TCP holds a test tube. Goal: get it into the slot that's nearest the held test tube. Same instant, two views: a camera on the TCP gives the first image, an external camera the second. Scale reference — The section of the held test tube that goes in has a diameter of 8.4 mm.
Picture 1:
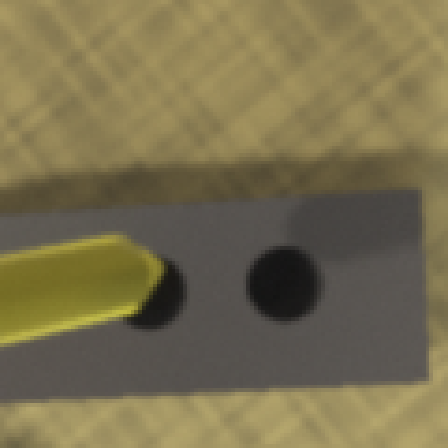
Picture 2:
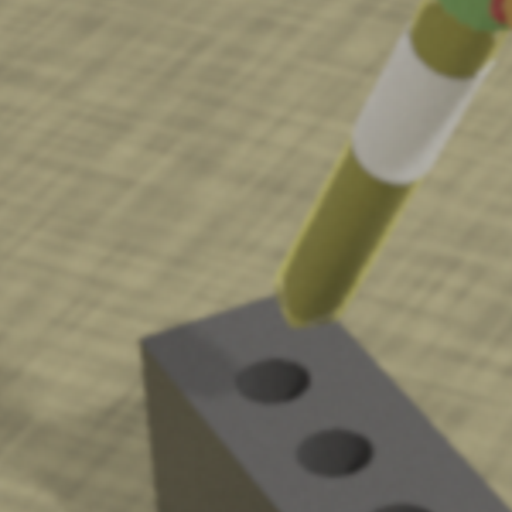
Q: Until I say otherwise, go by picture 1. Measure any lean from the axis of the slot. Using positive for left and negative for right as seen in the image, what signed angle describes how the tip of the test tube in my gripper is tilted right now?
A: -32°
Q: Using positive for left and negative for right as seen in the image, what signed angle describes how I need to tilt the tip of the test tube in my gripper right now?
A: 32°
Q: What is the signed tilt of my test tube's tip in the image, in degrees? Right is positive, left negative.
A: 32°
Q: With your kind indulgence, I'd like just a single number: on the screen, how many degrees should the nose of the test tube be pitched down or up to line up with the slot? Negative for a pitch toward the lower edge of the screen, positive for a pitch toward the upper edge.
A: -5°
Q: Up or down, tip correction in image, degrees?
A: Down 5°
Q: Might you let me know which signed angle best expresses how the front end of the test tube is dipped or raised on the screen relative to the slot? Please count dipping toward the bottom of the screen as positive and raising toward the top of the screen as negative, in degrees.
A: -5°
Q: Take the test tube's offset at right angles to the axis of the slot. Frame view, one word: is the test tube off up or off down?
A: up
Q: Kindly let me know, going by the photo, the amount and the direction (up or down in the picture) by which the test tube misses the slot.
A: Up, 4 mm
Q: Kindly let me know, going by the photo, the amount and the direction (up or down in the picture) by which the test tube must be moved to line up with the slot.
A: Down, 4 mm
